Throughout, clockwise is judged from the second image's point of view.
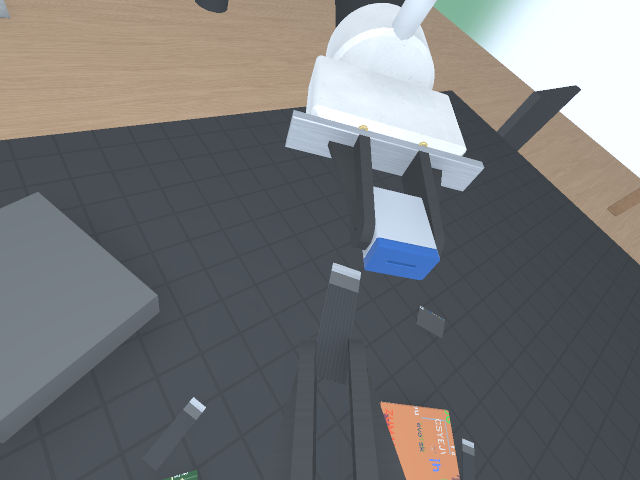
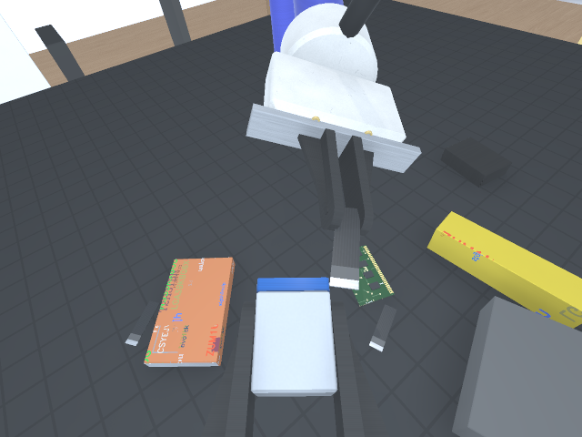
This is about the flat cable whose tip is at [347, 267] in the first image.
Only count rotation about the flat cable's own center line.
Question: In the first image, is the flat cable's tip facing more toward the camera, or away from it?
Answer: away
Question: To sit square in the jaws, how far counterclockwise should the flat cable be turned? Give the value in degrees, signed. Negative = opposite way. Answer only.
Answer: -19
